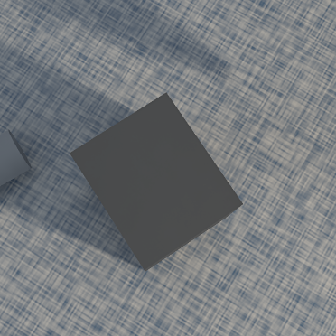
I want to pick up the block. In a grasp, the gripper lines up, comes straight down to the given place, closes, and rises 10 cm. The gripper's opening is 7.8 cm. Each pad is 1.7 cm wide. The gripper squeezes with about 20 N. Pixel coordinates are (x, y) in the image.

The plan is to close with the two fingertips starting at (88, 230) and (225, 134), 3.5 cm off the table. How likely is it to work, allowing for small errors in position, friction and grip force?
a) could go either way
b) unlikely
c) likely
c
